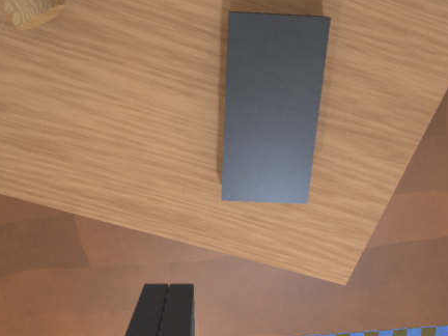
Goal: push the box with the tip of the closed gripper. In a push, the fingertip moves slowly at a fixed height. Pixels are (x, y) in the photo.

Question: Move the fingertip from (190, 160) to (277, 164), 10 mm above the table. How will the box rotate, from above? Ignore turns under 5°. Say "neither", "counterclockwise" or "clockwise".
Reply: counterclockwise

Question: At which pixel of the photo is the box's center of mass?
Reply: (270, 112)

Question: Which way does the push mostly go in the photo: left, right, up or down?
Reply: right
